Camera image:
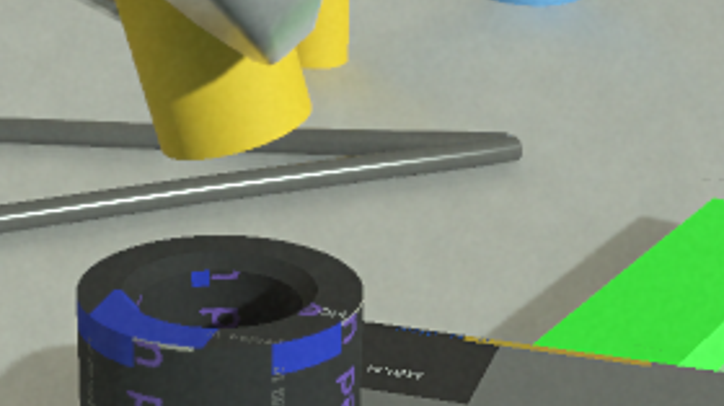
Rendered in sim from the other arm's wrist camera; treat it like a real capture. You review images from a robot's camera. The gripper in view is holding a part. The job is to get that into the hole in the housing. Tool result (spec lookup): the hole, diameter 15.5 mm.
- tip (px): (236, 127)
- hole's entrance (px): (219, 288)
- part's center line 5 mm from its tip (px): (220, 75)
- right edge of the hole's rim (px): (302, 288)
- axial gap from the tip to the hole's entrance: 17 mm
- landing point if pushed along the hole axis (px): (235, 309)
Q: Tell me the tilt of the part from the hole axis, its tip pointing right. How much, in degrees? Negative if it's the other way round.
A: 16
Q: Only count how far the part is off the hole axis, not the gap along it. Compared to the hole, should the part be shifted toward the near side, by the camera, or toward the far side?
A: Toward the far side, 5 mm.
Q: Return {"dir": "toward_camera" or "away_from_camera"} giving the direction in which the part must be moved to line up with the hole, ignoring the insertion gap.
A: {"dir": "away_from_camera"}
